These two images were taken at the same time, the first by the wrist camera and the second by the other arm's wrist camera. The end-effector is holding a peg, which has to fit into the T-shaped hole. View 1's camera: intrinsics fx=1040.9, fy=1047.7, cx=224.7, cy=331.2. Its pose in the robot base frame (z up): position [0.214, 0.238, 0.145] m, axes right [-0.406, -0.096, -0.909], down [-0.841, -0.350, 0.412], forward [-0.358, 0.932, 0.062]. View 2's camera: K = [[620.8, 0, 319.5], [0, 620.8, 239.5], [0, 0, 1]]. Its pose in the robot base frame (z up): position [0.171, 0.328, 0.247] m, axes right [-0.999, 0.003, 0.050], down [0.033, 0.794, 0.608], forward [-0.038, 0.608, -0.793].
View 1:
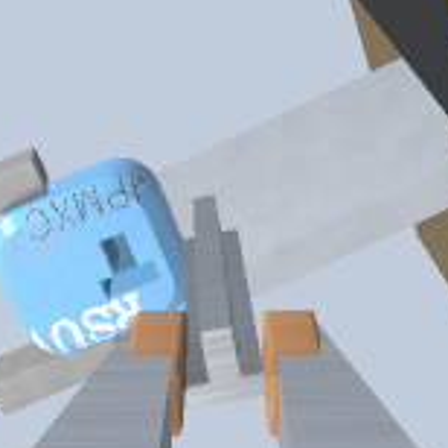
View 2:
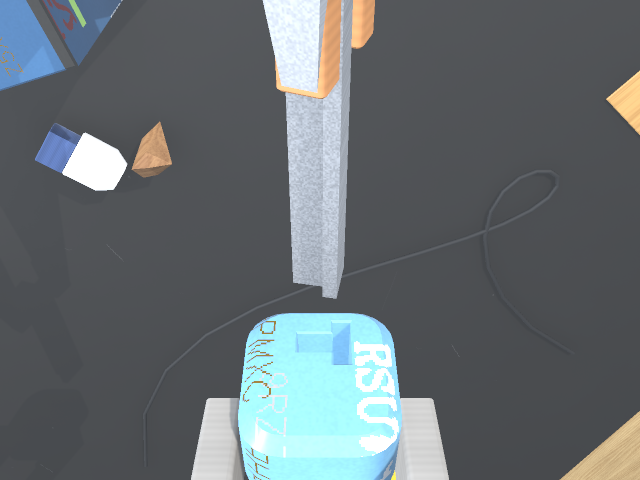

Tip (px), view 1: (208, 223)
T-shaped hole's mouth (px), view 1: (123, 263)
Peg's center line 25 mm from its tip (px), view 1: (213, 270)
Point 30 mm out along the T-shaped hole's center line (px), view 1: (113, 328)
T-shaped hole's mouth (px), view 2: (324, 341)
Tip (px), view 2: (317, 279)
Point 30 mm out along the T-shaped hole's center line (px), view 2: (325, 215)
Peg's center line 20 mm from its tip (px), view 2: (317, 201)
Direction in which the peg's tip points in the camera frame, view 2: [0.00, 0.76, 0.65]
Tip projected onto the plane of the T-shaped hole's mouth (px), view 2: (317, 279)
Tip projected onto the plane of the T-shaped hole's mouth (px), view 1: (208, 223)
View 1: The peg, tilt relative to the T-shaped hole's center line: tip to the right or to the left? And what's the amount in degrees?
0°
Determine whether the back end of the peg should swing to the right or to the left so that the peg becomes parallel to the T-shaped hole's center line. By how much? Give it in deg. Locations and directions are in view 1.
0°
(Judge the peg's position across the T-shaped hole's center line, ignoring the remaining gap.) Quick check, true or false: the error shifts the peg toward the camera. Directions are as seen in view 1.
True
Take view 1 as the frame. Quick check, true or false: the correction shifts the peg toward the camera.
False
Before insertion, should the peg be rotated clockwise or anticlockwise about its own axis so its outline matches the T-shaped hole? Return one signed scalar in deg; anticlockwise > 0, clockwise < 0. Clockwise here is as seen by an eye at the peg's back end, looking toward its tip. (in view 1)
11
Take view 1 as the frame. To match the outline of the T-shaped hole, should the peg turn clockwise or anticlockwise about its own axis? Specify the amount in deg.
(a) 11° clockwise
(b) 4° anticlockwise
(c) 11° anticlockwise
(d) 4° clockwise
c
